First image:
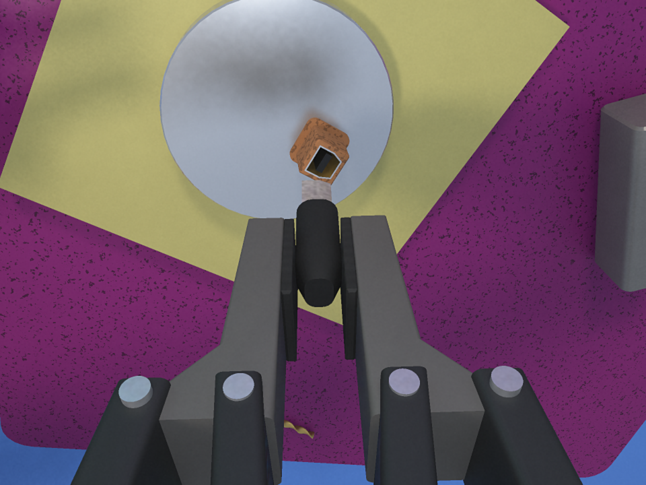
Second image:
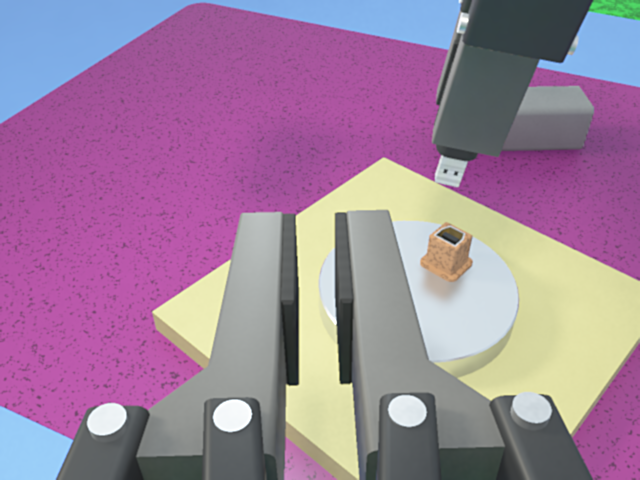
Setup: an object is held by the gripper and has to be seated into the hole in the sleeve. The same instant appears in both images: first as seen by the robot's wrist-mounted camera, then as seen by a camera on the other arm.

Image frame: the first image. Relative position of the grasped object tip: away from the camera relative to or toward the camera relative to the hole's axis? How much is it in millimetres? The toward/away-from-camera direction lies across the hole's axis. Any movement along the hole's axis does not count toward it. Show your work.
The first image: leading end at (316, 192), hole at (324, 164)
The second image: leading end at (446, 178), hole at (451, 235)
Let g be the gap along the axis, d the offset away from the first image's camera, and s the offset to the right in the first image
s ≈ -4.1 mm
In the first image it looks 6.4 mm out along the axis: 0.42 g + 0.91 d + 0.03 s = 6.4
In the second image it looks 18.8 mm out along the axis: 0.77 g + 0.18 d + 0.61 s = 18.8
Solving: g = 29.1 mm, d = -6.3 mm
Answer: Toward, 6.3 mm
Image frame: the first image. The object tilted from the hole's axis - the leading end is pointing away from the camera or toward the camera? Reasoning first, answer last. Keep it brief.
If it were straight, the object would be seen about 27° from end-on
It's seen about 34° from end-on
Its tail end leans 34 - 27 = 7° away from the camera, so its leading end points toward the camera
Answer: Toward
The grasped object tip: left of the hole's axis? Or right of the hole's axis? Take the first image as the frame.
Left
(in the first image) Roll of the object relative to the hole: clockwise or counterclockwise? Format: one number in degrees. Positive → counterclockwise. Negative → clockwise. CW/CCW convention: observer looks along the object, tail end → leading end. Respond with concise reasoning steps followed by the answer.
Across its leading end, its midline runs from (302, 193) to (330, 192)
Matched to the hole, that would run from (304, 186) to (328, 198)
So it's rolled about 32° counterclockwise
Answer: 32
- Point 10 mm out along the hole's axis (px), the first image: (328, 178)
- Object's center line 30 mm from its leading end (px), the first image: (318, 270)
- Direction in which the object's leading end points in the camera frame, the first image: [-0.02, -0.63, 0.77]
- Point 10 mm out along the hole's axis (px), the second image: (454, 214)
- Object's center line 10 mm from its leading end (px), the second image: (454, 155)
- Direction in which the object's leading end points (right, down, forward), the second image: [-0.12, 0.67, 0.73]
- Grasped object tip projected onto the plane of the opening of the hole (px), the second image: (436, 242)
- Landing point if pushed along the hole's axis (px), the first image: (306, 149)
